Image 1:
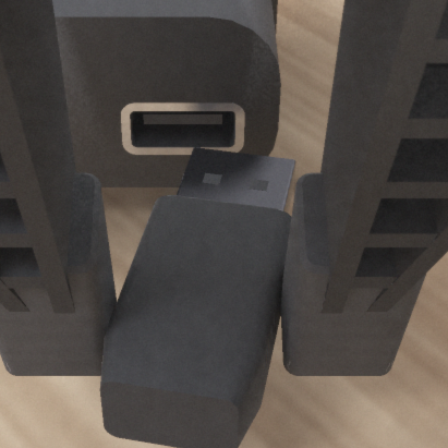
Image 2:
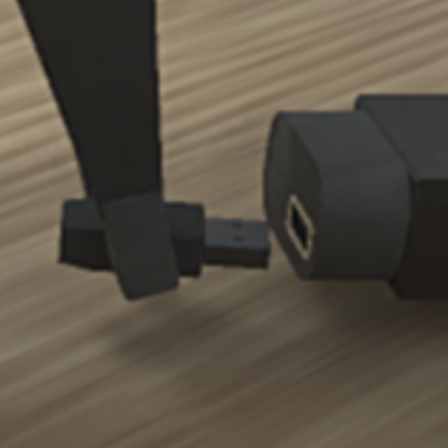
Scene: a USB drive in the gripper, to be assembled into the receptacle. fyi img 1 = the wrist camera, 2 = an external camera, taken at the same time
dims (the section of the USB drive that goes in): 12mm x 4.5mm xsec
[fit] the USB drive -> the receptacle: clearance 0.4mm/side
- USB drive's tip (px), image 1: (243,167)
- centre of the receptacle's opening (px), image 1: (182,129)
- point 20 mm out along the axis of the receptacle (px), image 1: (180,233)
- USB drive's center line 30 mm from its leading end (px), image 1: (188,353)
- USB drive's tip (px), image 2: (268,245)
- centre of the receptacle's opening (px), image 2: (299,227)
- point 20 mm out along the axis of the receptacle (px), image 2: (195,227)
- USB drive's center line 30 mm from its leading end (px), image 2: (104,234)
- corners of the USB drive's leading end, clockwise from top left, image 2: (268,220), (271,248), (268,271), (265,241)
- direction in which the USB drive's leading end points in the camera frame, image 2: [1.00, 0.07, -0.06]
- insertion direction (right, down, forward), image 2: [0.99, -0.02, 0.13]
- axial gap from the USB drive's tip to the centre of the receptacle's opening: 7.9 mm
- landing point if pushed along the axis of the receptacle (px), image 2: (309,244)
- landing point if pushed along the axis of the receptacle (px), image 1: (241,129)
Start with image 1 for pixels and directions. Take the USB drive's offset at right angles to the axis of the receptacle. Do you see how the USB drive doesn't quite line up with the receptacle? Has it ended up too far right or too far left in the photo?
It's ended up too far right.
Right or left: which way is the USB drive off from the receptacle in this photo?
It's off to the right.
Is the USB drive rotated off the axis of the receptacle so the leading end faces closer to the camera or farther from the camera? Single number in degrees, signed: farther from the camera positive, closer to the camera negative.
-1
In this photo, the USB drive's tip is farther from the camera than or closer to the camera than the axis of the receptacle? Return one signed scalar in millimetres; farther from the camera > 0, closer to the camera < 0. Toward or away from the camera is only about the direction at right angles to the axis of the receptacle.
0.3
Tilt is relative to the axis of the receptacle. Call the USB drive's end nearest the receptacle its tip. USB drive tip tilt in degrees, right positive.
12
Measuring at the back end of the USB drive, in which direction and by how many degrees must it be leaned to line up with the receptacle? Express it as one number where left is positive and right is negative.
-12°
